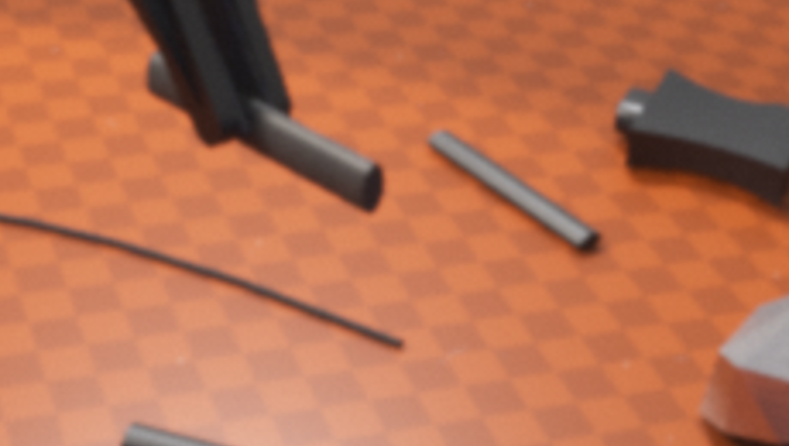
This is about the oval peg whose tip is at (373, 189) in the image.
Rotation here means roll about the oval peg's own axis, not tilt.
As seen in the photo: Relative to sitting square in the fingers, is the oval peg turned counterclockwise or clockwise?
clockwise
